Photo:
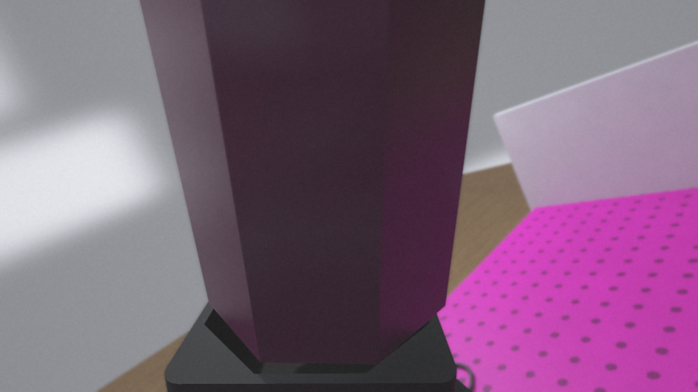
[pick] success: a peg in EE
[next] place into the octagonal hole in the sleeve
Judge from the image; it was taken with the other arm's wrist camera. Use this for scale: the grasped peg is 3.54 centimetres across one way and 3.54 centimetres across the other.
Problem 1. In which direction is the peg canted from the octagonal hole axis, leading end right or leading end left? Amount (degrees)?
right, 1°

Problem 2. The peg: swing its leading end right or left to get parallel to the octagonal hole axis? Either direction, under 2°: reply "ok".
ok

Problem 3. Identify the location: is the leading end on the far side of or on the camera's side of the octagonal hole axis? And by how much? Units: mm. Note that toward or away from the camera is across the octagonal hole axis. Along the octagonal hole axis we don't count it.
camera's side, 5.4 mm

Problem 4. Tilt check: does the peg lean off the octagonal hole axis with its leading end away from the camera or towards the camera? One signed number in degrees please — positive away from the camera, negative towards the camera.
9

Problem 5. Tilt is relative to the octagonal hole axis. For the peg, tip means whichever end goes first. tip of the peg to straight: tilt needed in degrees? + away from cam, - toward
-9°
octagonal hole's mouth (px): [320, 297]
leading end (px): [329, 273]
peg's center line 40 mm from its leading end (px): [317, 5]
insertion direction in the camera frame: [0.01, 0.96, 0.29]
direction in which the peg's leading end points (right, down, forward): [0.01, 0.90, 0.44]
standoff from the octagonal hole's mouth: 8.0 mm
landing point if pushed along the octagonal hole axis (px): [330, 314]
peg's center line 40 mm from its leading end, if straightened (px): [322, 10]
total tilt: 9°
